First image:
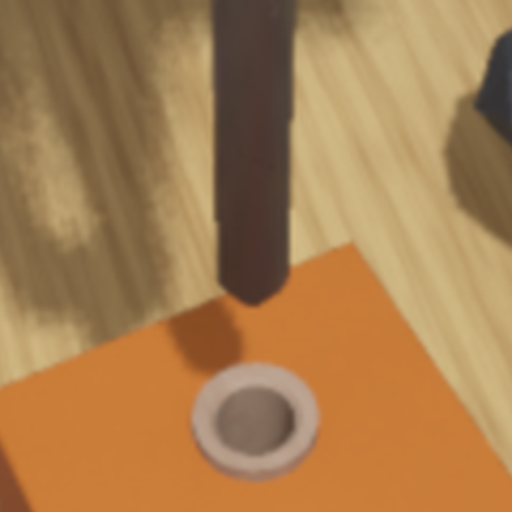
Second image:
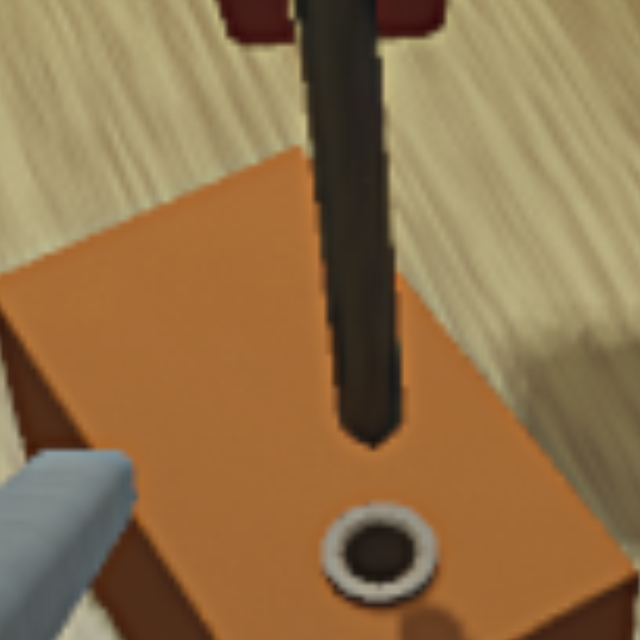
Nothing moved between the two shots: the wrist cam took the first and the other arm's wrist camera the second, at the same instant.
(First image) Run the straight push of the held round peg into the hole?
Yes. It's lined up and straight, so guide it straight in.
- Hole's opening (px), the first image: [255, 415]
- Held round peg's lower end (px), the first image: [252, 298]
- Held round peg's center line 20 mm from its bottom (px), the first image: [252, 138]
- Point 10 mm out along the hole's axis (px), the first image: [253, 348]
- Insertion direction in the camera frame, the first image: [0.00, 0.72, 0.69]
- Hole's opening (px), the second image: [379, 550]
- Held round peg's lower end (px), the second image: [373, 440]
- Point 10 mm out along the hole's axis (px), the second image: [376, 488]
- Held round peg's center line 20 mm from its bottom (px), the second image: [360, 294]
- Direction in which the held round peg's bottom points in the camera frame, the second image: [0.00, 0.62, 0.78]
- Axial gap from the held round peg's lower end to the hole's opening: 17.1 mm
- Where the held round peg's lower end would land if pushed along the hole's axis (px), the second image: [379, 549]
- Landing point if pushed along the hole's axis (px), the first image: [255, 417]
